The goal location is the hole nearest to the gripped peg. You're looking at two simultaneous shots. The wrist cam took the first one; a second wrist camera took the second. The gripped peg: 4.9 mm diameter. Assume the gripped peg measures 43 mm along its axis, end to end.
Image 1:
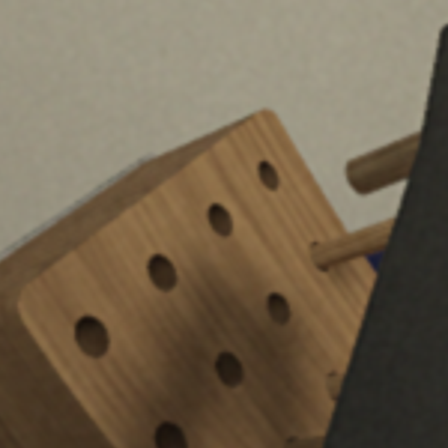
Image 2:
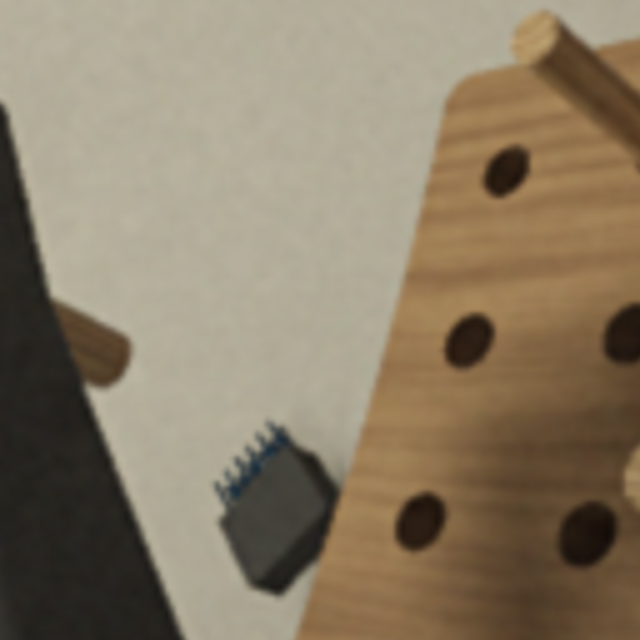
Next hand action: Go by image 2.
Move the gripped peg 1.4 mm down in the image and 3.3 mm closer to the camera. Then slide it straight in.
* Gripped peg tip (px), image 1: (355, 178)
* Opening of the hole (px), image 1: (162, 273)
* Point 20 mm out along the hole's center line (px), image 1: (257, 241)
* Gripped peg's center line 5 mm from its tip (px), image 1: (387, 165)
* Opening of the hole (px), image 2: (420, 521)
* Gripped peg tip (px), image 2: (112, 362)
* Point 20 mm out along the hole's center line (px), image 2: (280, 461)
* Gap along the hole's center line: 37.7 mm
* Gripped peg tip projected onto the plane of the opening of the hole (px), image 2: (402, 497)
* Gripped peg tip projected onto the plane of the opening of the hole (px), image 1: (159, 249)
